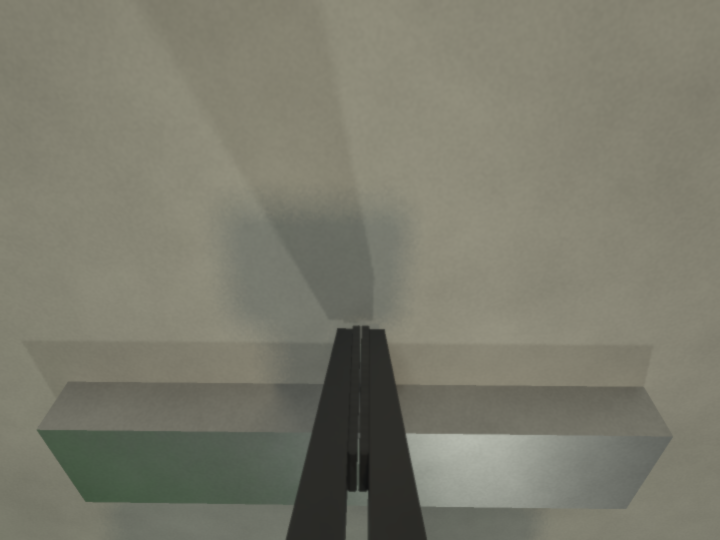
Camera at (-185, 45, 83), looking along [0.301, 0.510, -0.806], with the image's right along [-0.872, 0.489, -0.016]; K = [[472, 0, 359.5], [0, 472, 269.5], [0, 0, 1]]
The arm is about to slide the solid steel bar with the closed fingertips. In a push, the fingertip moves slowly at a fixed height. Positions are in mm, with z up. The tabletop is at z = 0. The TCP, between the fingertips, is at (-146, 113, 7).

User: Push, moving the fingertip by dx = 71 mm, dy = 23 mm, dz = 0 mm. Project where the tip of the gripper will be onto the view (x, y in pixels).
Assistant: (191, 472)

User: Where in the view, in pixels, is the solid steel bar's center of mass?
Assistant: (353, 446)

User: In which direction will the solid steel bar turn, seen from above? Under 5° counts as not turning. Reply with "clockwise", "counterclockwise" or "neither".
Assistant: counterclockwise

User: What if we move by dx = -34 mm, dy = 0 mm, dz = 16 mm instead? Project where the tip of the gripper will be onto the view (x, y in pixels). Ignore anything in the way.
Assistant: (524, 343)
